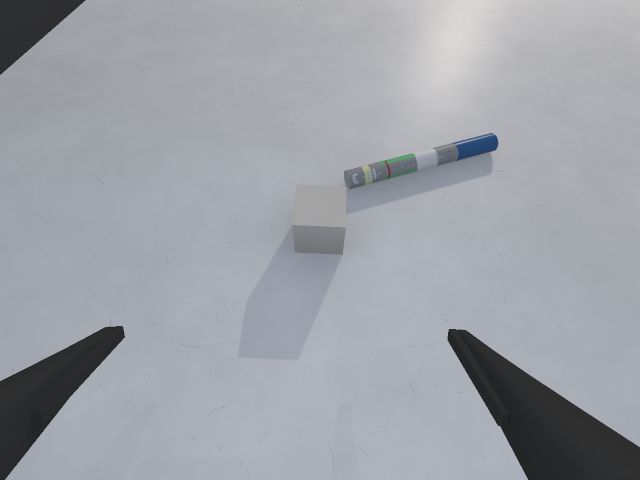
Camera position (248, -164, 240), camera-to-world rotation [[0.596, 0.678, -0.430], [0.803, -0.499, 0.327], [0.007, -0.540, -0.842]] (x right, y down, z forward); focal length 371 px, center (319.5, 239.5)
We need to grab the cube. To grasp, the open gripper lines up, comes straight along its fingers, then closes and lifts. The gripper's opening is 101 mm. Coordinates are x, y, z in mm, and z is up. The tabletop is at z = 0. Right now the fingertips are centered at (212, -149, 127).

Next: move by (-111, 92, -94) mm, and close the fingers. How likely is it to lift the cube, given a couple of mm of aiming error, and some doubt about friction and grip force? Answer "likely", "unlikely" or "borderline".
borderline
